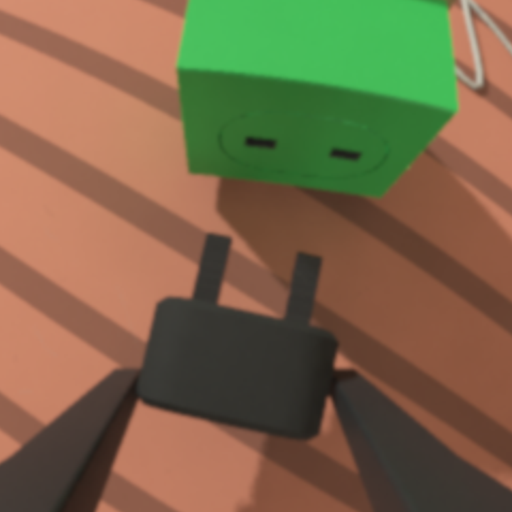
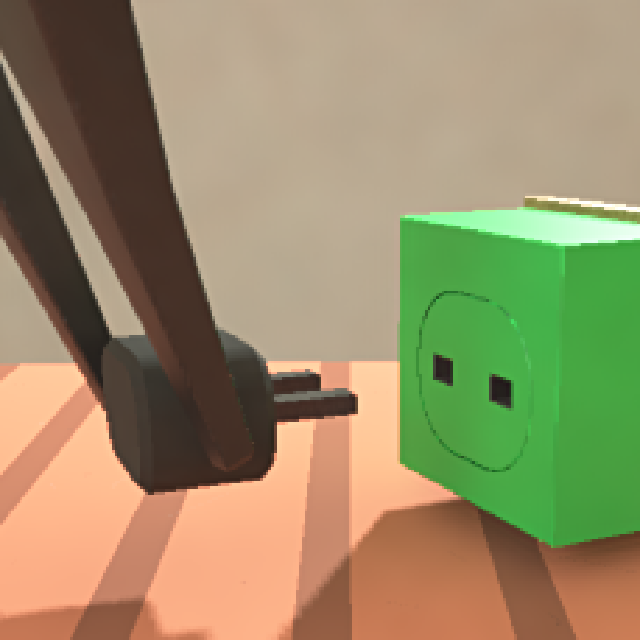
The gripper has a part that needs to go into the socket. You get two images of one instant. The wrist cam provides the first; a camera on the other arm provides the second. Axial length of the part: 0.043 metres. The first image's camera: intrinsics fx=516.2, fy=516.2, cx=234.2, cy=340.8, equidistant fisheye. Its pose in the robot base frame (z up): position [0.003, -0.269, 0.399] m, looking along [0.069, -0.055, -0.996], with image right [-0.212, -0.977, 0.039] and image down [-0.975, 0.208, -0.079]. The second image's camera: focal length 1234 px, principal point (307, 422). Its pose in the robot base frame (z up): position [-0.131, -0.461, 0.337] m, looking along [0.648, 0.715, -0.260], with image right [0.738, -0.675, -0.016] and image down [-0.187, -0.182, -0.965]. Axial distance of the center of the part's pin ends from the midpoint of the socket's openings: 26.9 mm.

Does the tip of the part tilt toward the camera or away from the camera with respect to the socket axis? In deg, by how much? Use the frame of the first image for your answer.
0°
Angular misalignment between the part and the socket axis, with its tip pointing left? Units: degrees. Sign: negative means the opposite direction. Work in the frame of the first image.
-7
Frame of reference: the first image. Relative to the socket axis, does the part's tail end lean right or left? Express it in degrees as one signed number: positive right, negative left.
-7
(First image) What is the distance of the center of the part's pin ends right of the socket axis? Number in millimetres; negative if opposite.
-7.6
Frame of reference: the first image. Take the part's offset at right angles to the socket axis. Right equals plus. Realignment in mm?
7.6 mm
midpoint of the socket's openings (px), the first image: (303, 148)
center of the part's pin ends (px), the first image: (264, 245)
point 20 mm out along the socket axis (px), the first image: (298, 221)
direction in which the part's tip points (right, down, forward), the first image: [0.22, -0.97, 0.07]
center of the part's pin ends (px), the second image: (334, 390)
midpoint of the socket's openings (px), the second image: (470, 380)
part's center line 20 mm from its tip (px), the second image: (236, 400)
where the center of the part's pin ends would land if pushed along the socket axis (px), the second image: (451, 375)
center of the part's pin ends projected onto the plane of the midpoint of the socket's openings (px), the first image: (273, 145)
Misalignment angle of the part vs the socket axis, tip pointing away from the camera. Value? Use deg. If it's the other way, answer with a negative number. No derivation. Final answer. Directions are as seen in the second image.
-7
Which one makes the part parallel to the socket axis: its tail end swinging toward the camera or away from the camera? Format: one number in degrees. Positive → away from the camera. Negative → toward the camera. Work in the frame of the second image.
-7
